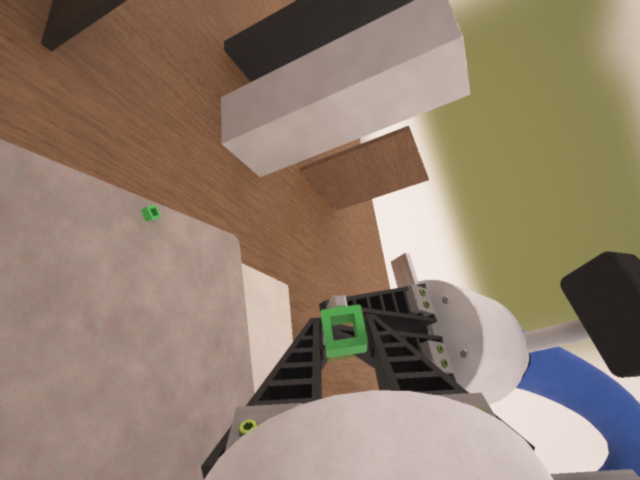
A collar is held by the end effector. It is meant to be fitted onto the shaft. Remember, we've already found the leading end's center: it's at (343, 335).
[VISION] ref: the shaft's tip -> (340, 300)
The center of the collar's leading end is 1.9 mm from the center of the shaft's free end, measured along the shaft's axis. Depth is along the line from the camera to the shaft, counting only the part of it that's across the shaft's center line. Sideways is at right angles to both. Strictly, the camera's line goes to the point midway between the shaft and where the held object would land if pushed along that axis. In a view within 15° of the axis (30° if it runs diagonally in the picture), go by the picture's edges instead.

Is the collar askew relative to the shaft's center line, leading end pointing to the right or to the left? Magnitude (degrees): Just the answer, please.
right, 8 degrees
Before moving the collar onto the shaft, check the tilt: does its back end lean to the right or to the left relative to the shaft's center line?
left
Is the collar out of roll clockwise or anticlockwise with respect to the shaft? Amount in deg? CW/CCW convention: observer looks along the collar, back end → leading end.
anticlockwise, 1 degree
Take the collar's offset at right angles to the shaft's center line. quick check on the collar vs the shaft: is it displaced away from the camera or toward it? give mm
toward the camera, 15.3 mm
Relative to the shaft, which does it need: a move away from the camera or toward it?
away
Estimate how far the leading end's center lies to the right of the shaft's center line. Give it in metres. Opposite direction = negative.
0.0083
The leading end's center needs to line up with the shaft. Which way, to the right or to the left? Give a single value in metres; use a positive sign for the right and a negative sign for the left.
-0.0083
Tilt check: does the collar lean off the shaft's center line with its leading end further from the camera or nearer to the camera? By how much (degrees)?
further, 7 degrees
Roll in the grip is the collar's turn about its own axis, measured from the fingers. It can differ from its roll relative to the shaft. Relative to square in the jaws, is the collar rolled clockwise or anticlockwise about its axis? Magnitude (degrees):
anticlockwise, 5 degrees
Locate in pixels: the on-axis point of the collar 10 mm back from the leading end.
(343, 327)
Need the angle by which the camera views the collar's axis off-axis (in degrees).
18 degrees
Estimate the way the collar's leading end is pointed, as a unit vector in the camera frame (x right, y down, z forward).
[0.03, 0.53, 0.85]
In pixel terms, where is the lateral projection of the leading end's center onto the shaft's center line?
(340, 298)
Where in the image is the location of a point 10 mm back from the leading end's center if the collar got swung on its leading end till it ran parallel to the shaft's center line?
(348, 326)
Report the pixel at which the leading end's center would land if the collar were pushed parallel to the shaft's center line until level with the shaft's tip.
(342, 337)
